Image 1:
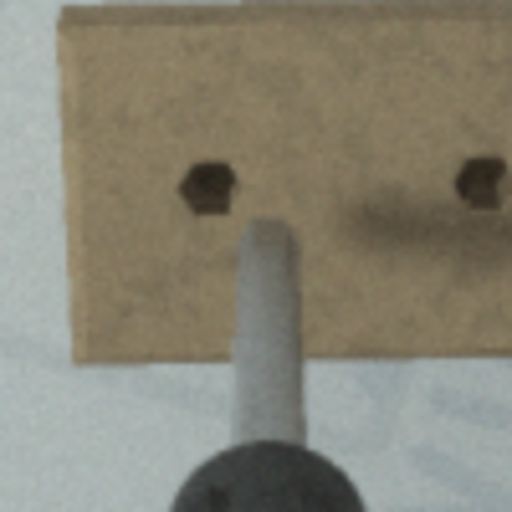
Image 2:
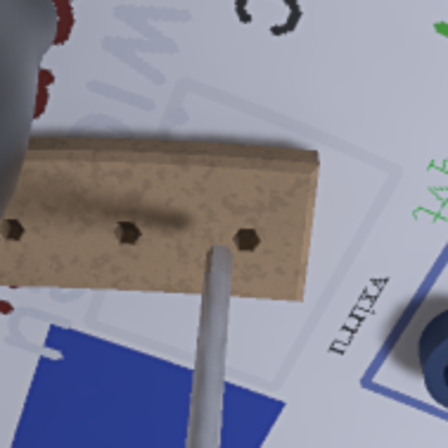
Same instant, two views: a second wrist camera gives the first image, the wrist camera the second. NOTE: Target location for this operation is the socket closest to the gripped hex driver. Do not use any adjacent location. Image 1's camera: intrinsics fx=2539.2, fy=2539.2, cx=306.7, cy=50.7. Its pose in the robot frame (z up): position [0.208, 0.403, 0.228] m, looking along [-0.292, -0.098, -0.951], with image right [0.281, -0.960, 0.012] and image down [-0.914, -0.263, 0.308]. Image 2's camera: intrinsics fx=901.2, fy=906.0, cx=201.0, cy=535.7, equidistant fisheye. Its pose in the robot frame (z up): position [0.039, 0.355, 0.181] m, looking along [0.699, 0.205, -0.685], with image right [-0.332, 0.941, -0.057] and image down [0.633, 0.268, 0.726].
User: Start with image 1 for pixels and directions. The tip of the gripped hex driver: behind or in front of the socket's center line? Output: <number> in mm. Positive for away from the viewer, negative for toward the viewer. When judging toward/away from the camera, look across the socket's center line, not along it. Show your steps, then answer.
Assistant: Image 1: leading end at (268, 241), socket at (211, 190)
Image 2: leading end at (219, 253), socket at (245, 240)
Let g be the gap along the axis, d the offset away from image 1's camera, and s the offset to the right in image 1
s ≈ 5.3 mm
In image 1 it looks 4.3 mm out along the axis: 0.36 g + 0.93 d - 0.03 s = 4.3
In image 2 it looks 2.9 mm out along the axis: 0.47 g - 0.88 d - 0.08 s = 2.9
Solving: g = 9.3 mm, d = 1.2 mm
So: 1.2

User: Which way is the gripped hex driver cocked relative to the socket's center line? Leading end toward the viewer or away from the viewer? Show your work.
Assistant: Leading end at (268, 241)
50 mm back along its center line: (268, 445)
If it were straight, that would be at (266, 511)
The difference has a component of 64.3 px toward the viewer
At about 12.85 px/mm, that's 64.3 / 12.85 = 5.0 mm
Its back end leans asin(5.0 / 50) = 6° that way, so its leading end points away from the viewer
So: away
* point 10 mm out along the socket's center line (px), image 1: (209, 230)
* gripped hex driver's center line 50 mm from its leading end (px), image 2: (204, 429)
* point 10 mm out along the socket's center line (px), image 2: (245, 263)
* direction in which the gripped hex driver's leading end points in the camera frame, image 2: [0.06, -0.79, 0.61]
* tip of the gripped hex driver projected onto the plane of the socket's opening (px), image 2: (221, 232)
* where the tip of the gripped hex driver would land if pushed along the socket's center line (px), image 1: (268, 203)

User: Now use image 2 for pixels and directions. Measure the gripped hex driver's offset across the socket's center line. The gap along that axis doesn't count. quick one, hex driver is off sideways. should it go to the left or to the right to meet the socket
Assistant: to the right

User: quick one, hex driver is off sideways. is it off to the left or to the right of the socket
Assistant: to the left
